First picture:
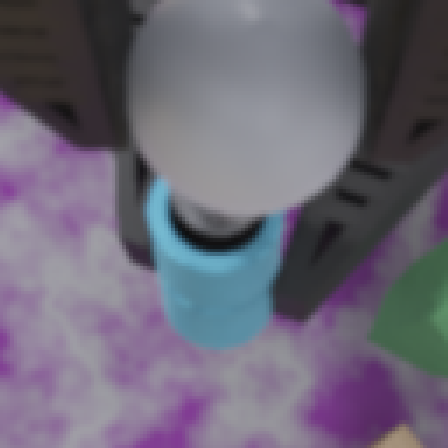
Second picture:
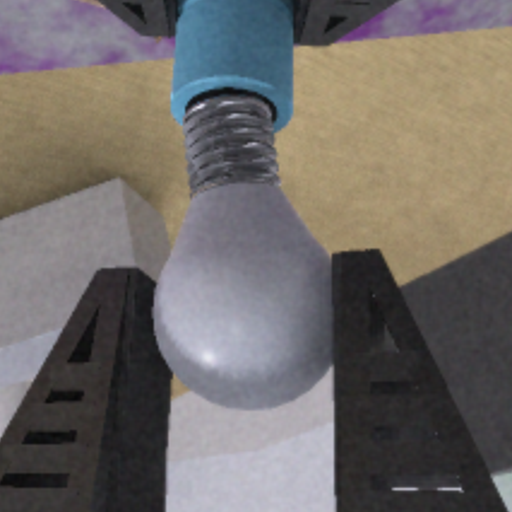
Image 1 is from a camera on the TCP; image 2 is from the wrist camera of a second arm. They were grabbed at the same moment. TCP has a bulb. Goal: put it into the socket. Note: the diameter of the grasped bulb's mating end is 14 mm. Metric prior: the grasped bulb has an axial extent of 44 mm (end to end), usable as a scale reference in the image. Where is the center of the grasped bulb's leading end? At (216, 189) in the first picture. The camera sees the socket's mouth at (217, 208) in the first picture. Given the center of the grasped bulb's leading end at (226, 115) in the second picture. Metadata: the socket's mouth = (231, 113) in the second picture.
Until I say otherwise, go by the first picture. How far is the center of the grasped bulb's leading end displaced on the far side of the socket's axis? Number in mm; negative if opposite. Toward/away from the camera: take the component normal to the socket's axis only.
2.2
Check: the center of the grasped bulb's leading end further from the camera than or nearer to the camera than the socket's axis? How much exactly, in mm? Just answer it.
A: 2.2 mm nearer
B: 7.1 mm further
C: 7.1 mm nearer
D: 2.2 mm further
D
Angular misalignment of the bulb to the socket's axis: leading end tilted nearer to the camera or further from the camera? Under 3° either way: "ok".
Further
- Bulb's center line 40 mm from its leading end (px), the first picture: (259, 54)
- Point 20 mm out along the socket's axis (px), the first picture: (215, 136)
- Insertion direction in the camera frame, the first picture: [-0.07, 0.27, 0.96]
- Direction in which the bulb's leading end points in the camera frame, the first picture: [-0.19, 0.16, 0.97]
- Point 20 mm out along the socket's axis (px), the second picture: (226, 231)
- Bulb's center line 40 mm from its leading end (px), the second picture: (259, 379)
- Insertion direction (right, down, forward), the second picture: [0.02, -0.92, 0.38]
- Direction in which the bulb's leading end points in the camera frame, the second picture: [-0.13, -0.94, 0.31]
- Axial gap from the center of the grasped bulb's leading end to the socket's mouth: 1.7 mm
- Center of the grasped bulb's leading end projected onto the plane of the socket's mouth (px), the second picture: (226, 106)
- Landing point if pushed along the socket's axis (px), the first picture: (216, 194)
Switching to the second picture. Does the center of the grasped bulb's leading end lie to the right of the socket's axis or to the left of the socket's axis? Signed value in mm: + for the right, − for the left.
-0.8
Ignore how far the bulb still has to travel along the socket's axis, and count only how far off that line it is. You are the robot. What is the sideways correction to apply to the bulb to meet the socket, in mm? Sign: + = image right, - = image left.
+0.8 mm
